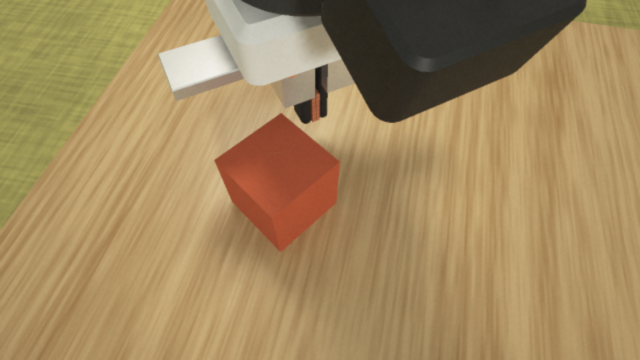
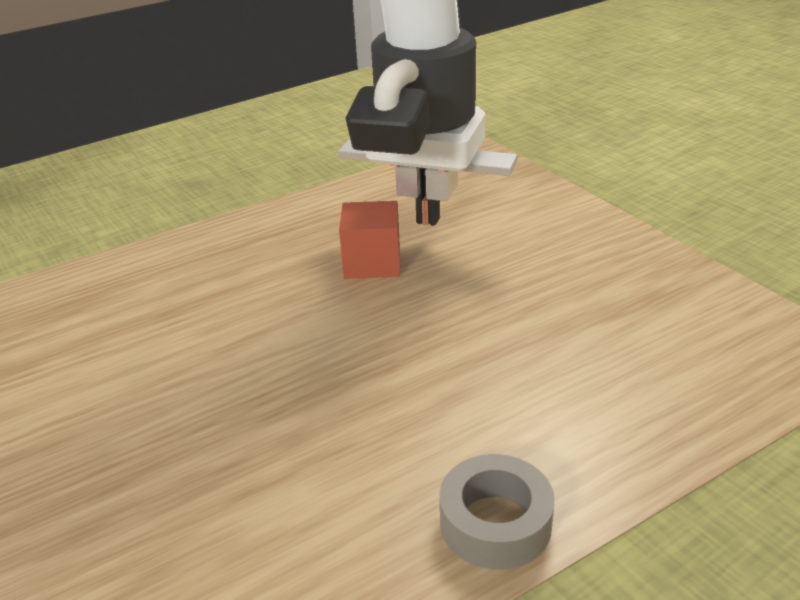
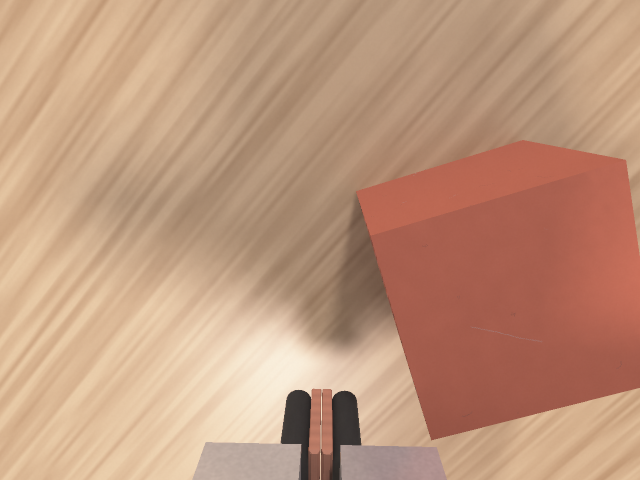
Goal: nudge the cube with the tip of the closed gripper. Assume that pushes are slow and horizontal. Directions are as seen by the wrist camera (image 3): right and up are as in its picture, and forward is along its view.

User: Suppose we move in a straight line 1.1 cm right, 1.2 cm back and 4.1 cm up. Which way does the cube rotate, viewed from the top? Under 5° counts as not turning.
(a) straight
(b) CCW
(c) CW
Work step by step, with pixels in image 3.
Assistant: The push goes from (321, 416) to (379, 226).
In image 3, it goes mostly up.
The center of mass is at (482, 271).
The push's line passes left of the center of mass.
Pushing up, left of the center of mass, turns it clockwise.
Answer: c
